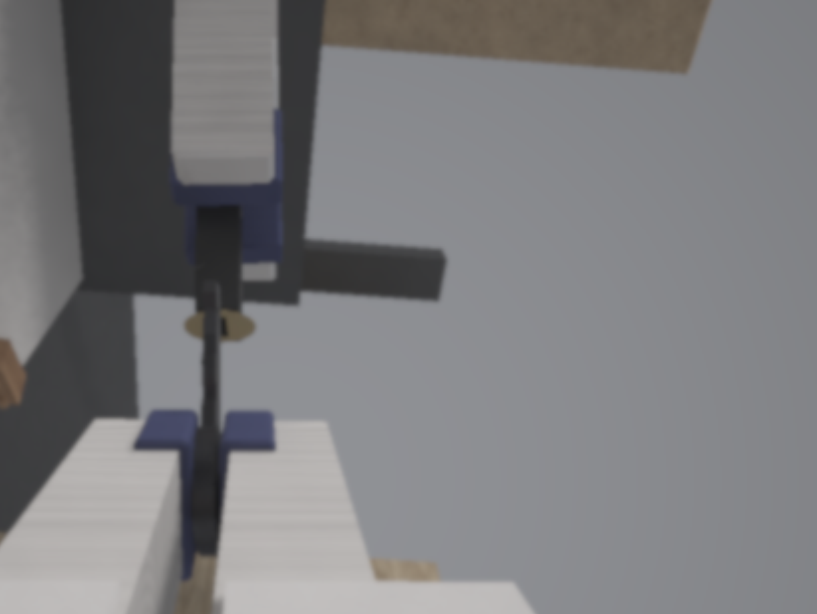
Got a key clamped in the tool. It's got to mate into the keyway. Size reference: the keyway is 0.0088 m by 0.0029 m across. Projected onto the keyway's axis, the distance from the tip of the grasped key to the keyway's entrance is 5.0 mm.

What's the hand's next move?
Move the key 1 mm right and 26 mm to the far side. Then push it straight in.

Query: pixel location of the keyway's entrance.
[219, 326]

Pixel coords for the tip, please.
[211, 284]

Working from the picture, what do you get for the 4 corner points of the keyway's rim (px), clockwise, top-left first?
[210, 316], [225, 316], [228, 336], [214, 336]

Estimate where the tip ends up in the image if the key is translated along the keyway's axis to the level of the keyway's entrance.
[211, 255]
